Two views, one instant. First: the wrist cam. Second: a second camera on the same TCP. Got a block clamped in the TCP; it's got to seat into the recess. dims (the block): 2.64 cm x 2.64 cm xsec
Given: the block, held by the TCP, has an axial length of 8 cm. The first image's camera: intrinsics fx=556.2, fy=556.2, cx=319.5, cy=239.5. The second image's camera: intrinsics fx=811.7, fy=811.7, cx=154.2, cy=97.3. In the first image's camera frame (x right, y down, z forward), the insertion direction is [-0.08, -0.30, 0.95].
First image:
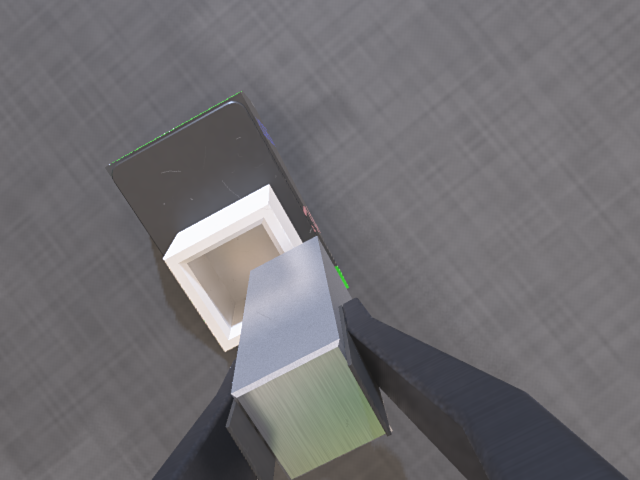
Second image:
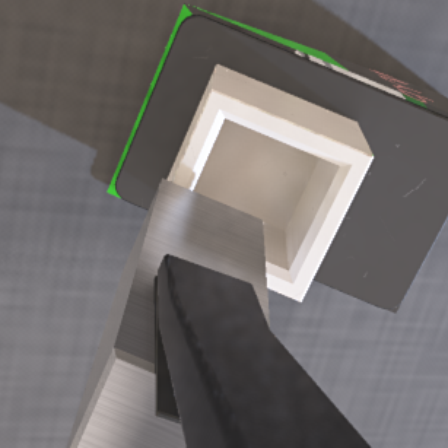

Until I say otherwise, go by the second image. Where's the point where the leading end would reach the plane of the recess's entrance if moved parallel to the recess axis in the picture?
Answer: [192, 241]
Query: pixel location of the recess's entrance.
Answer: [257, 198]
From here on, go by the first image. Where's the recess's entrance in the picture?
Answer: [245, 280]
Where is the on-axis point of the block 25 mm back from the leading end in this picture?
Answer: [304, 312]
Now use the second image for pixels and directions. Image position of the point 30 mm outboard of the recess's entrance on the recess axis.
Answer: [258, 249]
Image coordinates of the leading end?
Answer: [192, 243]
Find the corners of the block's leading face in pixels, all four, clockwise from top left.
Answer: [164, 181], [257, 220], [218, 303], [128, 266]
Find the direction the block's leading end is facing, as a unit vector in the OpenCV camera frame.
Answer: [0.10, -0.23, 0.97]
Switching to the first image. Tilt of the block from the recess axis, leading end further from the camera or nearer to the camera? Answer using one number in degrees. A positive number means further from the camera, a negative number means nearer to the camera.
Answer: 0
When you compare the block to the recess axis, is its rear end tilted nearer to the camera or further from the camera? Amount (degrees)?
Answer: 0°
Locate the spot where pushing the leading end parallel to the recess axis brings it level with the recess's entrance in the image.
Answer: [301, 281]
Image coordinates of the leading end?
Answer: [301, 283]
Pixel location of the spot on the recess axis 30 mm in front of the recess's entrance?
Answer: [240, 316]
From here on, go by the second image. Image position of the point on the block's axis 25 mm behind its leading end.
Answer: [185, 290]
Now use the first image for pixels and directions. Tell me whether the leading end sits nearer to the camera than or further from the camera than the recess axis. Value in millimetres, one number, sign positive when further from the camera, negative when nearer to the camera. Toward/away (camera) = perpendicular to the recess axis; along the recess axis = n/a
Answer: +0.4
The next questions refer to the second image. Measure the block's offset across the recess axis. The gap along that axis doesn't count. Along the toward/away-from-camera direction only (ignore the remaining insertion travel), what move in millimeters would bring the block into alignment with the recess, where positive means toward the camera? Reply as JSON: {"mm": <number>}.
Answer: {"mm": 12.9}
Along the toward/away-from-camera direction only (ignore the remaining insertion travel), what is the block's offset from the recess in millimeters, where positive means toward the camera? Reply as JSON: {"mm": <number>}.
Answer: {"mm": -12.9}
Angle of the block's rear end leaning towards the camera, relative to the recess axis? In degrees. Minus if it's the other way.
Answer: 0
